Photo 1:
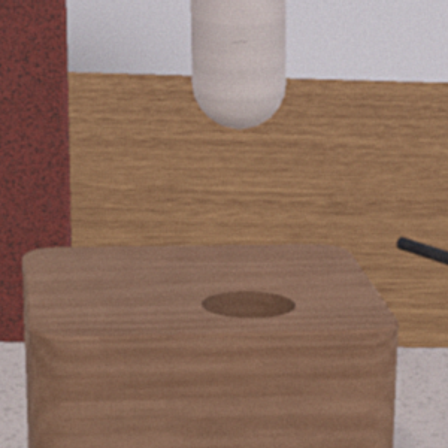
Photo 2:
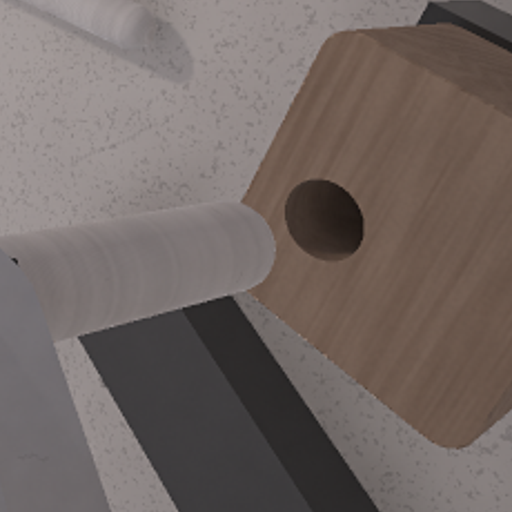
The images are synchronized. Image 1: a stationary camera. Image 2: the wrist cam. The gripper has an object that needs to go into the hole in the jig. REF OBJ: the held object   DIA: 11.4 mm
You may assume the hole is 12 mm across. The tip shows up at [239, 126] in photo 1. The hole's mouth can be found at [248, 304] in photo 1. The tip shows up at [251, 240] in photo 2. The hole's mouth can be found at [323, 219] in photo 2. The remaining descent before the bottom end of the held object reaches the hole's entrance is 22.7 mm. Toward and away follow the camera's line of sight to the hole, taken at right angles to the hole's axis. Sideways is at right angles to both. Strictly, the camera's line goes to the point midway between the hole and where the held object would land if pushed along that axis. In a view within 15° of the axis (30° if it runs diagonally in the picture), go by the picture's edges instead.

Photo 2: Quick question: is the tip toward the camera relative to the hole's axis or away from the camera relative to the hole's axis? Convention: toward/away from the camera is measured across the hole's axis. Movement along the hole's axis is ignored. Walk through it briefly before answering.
Photo 2: tip at [251, 240], hole at [323, 219]
Photo 1: tip at [239, 126], hole at [248, 304]
Let g be the gap along the axis, d the offset away from photo 2's camera, and s the offset downward in photo 2
s ≈ -0.5 mm
In photo 2 it looks 9.4 mm out along the axis: 0.47 g + 0.88 d = 9.4
In photo 1 it looks 21.8 mm out along the axis: 0.96 g - 0.13 d + 0.25 s = 21.8
Solving: g = 22.6 mm, d = -1.4 mm
=> Toward
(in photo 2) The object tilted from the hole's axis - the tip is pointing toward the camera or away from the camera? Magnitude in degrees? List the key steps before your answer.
Tip at [251, 240]
30 mm back along its center line: [108, 271]
If it were straight, that would be at [116, 286]
The difference has a component of 1.9 px away from the camera
At about 6.86 px/mm, that's 1.9 / 6.86 = 0.3 mm
Its tail end leans asin(0.3 / 30) = 1° that way, so its tip points toward the camera
=> Toward, 1°
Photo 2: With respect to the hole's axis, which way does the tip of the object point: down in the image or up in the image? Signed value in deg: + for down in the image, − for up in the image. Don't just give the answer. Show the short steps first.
Tip at [251, 240]
30 mm back along its center line: [108, 271]
If it were straight, that would be at [116, 286]
The difference has a component of 16.5 px up in the image
At about 9.46 px/mm, that's 16.5 / 9.46 = 1.7 mm
Its tail end leans asin(1.7 / 30) = 3° that way, so its tip points down in the image
=> +3
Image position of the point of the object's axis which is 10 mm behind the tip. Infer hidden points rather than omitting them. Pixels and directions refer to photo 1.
[238, 45]
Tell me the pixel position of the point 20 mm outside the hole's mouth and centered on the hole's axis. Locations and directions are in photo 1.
[250, 149]
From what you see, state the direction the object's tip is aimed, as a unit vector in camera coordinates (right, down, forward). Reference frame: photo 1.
[-0.03, 0.91, 0.41]
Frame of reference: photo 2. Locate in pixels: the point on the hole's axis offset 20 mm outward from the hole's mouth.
[255, 243]
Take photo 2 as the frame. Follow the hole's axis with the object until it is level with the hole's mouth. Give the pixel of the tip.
[329, 214]
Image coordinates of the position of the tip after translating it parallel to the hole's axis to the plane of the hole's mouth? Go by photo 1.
[237, 303]
